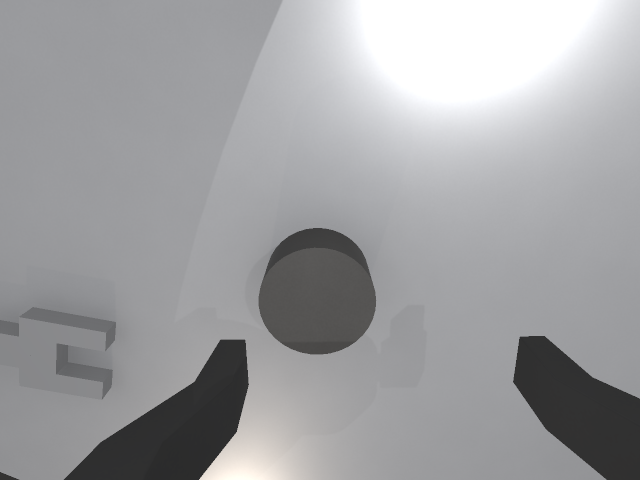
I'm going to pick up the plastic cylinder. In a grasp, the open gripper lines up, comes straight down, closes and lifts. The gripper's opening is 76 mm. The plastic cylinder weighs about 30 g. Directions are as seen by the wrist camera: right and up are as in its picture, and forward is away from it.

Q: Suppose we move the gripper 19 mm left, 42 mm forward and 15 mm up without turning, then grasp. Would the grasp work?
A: Yes.

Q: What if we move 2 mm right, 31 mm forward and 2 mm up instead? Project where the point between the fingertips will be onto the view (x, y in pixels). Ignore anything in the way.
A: [375, 330]

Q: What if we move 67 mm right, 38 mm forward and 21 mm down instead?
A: [546, 388]

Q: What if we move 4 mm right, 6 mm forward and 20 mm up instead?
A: [393, 289]

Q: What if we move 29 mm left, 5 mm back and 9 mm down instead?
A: [276, 399]

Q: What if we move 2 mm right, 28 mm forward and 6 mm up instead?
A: [374, 321]

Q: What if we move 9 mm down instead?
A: [381, 393]
